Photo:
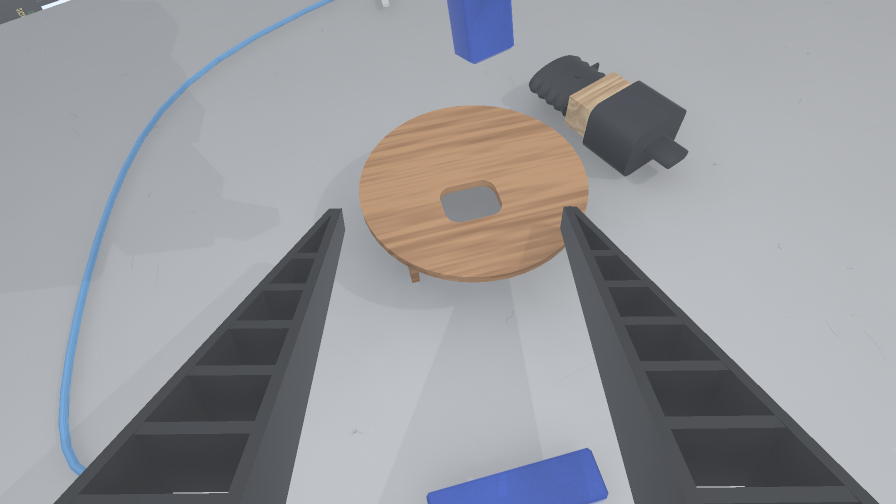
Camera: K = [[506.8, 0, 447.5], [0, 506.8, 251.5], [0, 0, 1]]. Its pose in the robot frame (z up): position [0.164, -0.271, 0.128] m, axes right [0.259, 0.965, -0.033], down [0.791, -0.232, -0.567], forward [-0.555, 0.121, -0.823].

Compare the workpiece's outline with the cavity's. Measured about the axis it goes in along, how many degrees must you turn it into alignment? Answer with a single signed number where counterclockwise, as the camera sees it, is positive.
-17 degrees
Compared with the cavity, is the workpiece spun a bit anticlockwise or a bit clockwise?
anticlockwise
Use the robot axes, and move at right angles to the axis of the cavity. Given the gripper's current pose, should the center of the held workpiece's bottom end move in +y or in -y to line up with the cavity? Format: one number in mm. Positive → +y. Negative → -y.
-3.6
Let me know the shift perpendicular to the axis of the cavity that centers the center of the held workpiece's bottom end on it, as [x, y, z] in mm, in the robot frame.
[0.0, -3.6, 0.0]
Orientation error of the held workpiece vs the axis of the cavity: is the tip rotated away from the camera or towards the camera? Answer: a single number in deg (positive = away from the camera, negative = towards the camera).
-10
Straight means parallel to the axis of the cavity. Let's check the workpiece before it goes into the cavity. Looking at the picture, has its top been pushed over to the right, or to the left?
Left
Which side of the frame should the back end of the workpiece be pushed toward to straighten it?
Right
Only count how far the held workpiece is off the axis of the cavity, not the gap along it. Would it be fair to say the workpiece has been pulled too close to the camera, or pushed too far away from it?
pushed
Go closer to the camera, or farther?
Closer.
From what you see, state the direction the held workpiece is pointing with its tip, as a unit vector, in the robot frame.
[0.20, 0.07, -0.98]
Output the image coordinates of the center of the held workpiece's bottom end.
(484, 51)
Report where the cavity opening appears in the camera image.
(470, 200)
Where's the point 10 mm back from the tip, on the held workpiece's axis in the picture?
(480, 13)
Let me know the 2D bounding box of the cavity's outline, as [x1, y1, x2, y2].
[440, 180, 501, 222]
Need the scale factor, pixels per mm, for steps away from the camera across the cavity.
2.1
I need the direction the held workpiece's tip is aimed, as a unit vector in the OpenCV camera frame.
[0.15, 0.69, 0.70]
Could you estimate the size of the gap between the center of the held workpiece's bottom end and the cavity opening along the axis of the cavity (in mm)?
60.4
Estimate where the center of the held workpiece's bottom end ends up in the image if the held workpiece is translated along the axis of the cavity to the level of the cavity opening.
(480, 198)
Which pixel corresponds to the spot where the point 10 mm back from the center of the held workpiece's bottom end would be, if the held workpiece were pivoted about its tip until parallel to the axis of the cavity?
(485, 16)
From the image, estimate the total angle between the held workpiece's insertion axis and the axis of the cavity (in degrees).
12
